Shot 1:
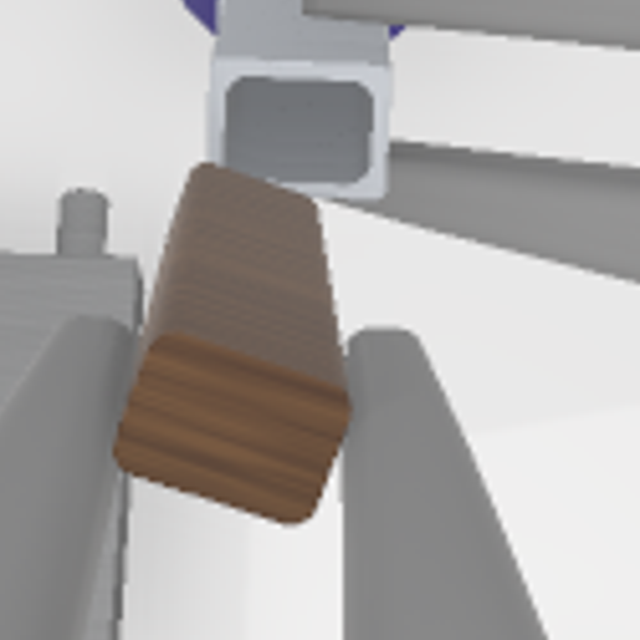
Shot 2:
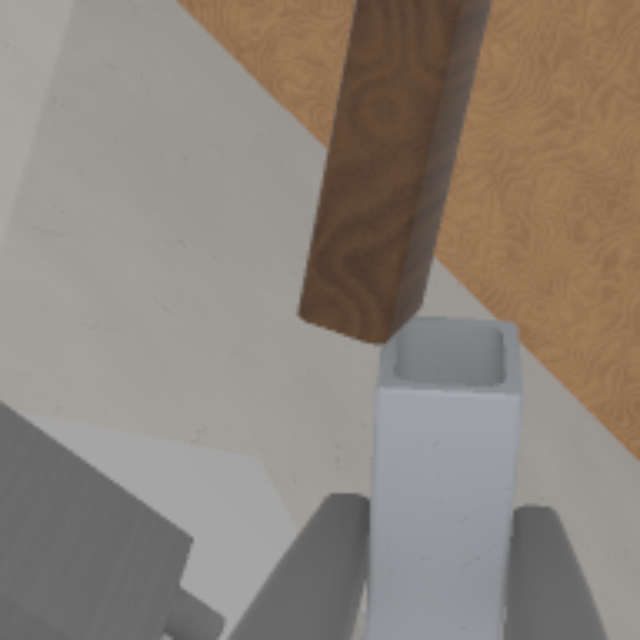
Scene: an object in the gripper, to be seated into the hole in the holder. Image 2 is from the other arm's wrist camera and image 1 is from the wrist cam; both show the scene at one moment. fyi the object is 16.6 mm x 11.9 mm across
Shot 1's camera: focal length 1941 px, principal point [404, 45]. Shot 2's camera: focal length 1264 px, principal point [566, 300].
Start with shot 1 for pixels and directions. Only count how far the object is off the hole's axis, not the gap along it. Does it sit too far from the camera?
Yes.
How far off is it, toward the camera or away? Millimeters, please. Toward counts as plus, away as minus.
-11.8 mm
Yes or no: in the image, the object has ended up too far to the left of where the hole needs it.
Yes
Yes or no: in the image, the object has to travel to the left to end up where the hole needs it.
No
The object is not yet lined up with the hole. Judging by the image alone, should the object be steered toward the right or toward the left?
Toward the right
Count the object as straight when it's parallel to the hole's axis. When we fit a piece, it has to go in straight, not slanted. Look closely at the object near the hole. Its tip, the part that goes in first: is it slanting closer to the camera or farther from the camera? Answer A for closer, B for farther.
B
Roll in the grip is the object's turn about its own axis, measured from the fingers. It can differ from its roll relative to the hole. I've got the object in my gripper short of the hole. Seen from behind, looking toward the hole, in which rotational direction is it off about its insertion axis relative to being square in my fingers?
Clockwise
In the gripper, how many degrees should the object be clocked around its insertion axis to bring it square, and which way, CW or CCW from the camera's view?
17° CCW
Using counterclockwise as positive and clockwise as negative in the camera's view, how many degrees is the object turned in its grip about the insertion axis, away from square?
-17°
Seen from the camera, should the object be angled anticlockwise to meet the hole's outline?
Yes
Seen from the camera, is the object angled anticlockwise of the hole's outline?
No
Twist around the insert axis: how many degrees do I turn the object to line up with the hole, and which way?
17°, counterclockwise
